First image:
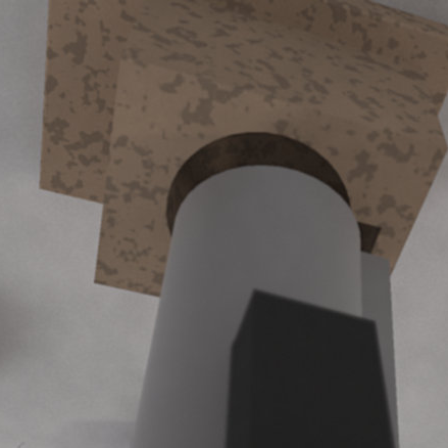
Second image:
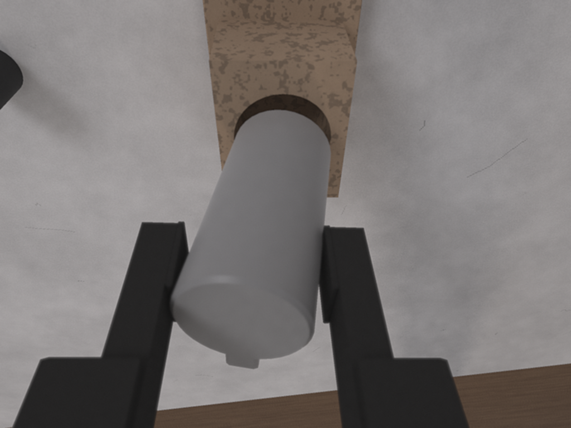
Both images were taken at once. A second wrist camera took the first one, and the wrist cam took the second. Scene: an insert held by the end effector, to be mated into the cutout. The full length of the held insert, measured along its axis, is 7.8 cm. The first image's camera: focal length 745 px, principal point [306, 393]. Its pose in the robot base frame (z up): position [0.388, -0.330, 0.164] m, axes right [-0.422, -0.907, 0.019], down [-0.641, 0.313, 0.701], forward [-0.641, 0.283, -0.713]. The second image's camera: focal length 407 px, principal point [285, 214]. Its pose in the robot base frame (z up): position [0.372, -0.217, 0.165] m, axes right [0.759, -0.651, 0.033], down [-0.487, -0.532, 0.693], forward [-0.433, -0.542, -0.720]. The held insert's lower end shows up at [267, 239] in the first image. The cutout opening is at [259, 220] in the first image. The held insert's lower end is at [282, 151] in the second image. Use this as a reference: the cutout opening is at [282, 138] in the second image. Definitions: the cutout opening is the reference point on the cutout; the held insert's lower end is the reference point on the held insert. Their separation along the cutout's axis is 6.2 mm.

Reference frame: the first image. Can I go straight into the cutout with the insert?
No. Tilt the insert's rear end 9.4° towards the camera, pivoting on its tip. Twist it 3.3° counterclockwise, as seen from its rear end. Shift the insert 1.9 mm left and 0.6 mm towards the camera. Then guide it straight in.
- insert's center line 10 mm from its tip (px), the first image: [264, 274]
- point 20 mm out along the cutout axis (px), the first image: [256, 276]
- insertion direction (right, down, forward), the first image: [-0.02, -0.70, 0.71]
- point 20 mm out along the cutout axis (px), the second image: [284, 169]
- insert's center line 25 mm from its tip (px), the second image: [272, 193]
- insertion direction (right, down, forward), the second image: [-0.03, -0.69, 0.72]
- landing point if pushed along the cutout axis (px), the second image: [282, 142]
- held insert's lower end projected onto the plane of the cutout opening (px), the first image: [268, 223]
